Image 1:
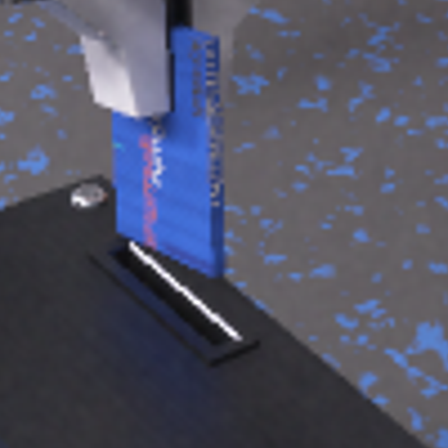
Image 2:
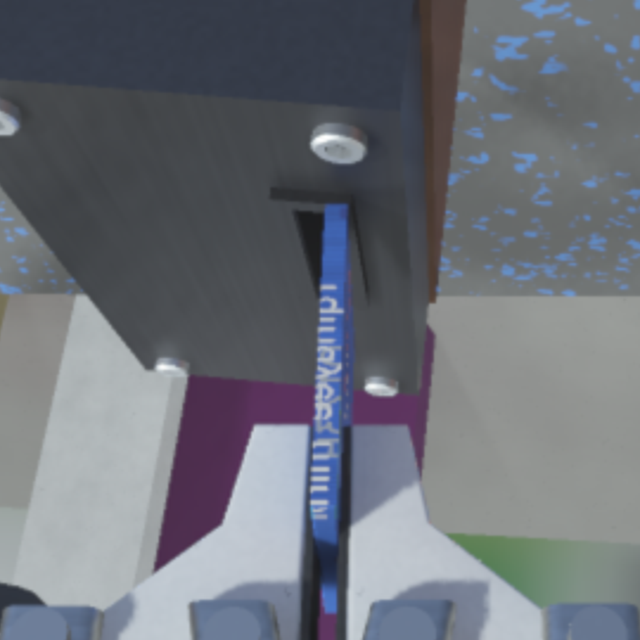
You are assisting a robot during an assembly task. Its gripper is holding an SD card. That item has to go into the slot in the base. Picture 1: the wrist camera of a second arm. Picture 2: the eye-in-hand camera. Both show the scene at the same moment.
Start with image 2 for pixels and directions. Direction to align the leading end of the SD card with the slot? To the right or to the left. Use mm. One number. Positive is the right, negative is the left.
-2.0
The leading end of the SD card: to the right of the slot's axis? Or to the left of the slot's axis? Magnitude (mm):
2.0 mm right
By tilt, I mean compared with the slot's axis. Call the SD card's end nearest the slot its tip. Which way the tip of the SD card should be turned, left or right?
It should be turned to the right.
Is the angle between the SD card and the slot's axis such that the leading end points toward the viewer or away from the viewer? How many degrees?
15° away
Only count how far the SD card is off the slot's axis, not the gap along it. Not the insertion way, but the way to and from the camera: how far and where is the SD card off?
4.5 mm too close to the camera
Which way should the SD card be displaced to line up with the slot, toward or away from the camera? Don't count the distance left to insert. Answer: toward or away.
away
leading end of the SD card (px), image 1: (169, 252)
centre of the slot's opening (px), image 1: (170, 293)
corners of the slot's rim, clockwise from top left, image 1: (109, 252), (130, 244), (236, 336), (214, 345)
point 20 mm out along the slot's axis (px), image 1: (172, 168)
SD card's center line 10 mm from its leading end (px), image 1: (166, 183)
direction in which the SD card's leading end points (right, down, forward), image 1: [0.01, 0.94, 0.34]
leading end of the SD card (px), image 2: (341, 276)
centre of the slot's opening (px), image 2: (324, 261)
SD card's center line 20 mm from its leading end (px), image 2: (334, 445)
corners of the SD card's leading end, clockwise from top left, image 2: (325, 203), (347, 203), (354, 338), (335, 338)
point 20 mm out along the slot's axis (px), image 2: (299, 438)
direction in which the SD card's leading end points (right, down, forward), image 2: [-0.01, -0.80, 0.59]
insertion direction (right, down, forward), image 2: [0.10, -0.92, 0.37]
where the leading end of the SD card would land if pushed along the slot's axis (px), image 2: (344, 248)
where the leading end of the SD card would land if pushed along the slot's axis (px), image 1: (169, 272)
